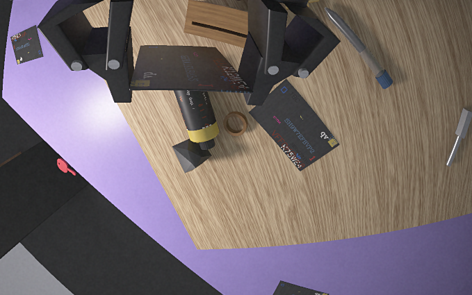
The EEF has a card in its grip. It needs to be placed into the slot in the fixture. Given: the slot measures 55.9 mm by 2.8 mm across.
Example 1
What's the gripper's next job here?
Swing the card's back end 12.5° up in the image and 27.5° farther from the camera, pivoting on its leading end. Roll it 6.3° clockwise, as seen from its back end. Move the card 4.7 mm up in the image and 20.2 mm closer to the camera. Then push it straight in.

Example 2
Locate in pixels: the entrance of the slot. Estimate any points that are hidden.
(222, 29)

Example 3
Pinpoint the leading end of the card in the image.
(178, 46)

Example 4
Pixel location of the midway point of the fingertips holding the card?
(188, 86)

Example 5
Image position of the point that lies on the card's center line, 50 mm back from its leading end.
(185, 65)

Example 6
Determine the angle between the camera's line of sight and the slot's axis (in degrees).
16.9°

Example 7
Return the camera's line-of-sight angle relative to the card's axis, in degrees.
13.2°

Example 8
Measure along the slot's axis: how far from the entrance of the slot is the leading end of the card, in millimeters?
Unclear at this size: about 34 to 58 mm. A closer look would settle it.

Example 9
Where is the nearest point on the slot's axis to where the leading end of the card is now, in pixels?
(202, 33)

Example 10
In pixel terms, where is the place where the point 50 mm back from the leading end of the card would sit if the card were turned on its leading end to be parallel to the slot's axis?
(139, 57)

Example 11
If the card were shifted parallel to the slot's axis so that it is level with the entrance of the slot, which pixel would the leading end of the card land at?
(202, 39)
